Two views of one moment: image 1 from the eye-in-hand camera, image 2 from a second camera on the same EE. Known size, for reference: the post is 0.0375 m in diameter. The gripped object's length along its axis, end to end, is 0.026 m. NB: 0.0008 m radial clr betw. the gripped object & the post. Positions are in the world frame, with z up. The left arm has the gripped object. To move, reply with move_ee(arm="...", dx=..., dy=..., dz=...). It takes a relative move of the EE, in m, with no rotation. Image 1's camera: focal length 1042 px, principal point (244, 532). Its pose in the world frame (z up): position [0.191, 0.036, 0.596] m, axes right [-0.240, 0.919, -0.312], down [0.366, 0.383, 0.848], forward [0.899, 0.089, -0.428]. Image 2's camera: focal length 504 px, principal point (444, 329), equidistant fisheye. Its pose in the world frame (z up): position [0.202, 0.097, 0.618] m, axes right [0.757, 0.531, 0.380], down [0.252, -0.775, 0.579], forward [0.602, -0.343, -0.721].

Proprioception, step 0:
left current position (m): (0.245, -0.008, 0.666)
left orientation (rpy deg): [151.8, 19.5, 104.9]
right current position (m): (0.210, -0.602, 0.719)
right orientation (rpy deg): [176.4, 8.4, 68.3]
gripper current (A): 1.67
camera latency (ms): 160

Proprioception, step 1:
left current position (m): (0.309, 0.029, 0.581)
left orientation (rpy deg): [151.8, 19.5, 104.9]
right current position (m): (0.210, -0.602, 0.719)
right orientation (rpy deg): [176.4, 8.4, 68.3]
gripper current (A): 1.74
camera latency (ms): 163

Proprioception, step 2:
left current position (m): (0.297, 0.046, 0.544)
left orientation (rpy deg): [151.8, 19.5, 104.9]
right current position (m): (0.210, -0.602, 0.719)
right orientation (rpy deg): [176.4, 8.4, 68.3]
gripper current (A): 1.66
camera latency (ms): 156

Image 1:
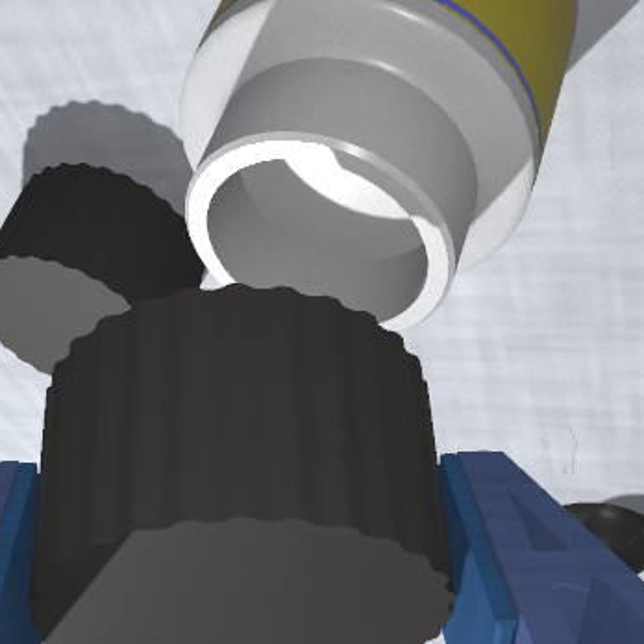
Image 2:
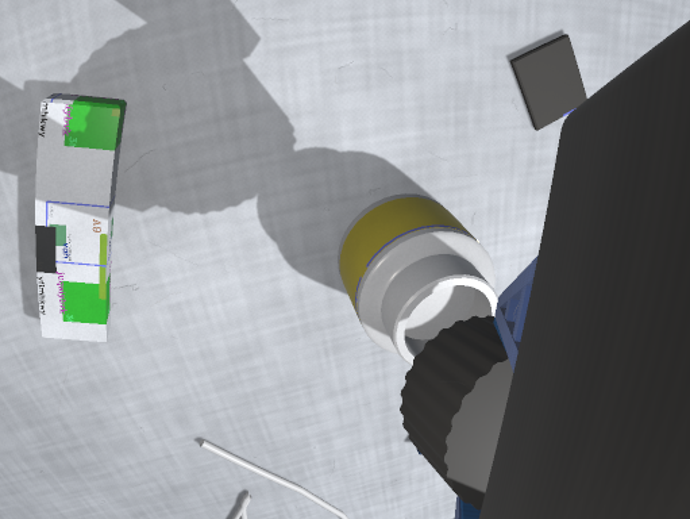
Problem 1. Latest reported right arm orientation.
[176.4, 8.4, 68.3]
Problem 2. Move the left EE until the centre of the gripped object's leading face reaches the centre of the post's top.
move_ee(arm="left", dx=0.006, dy=0.002, dz=-0.032)
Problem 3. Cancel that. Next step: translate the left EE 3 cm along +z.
move_ee(arm="left", dx=0.000, dy=0.000, dz=0.030)
